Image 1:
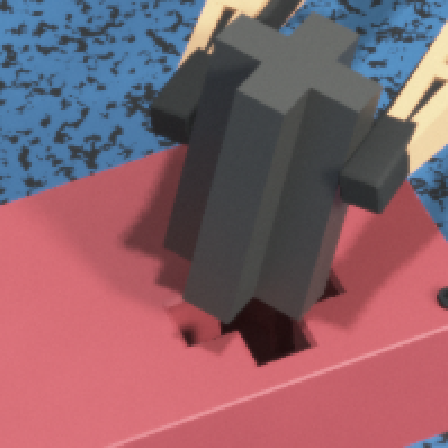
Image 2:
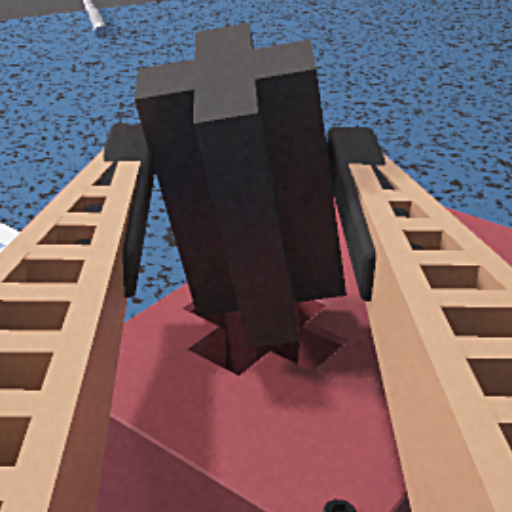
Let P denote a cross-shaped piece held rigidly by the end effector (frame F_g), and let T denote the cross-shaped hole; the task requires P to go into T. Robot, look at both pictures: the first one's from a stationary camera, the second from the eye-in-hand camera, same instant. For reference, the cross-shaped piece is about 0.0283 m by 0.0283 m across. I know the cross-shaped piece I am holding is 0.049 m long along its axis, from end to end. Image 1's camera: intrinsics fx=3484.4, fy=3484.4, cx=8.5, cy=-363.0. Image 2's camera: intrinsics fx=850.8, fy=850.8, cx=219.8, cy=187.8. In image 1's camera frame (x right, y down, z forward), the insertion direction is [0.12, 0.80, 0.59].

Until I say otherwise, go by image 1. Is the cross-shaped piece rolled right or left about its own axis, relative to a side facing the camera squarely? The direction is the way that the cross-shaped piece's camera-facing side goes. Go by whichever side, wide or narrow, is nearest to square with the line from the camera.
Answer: left

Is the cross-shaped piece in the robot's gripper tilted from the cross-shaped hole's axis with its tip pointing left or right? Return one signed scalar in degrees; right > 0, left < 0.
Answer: -16

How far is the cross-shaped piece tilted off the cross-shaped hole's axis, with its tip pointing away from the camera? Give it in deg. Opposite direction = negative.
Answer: -3

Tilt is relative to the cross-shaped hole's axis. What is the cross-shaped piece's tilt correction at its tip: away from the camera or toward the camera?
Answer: The tip needs 3° away from the camera.

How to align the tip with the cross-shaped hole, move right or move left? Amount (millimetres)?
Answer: 1 mm right
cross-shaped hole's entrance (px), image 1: (252, 297)
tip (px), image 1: (242, 269)
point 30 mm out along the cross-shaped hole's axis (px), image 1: (240, 179)
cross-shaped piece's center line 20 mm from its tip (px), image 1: (265, 186)
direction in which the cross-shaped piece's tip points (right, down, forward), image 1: [-0.16, 0.83, 0.54]
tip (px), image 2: (269, 288)
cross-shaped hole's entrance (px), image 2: (263, 324)
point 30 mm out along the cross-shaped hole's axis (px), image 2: (270, 185)
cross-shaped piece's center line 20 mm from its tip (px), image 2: (253, 209)
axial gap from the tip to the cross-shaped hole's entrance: 8 mm
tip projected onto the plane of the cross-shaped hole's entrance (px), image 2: (268, 321)
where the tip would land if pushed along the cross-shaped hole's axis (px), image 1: (246, 298)
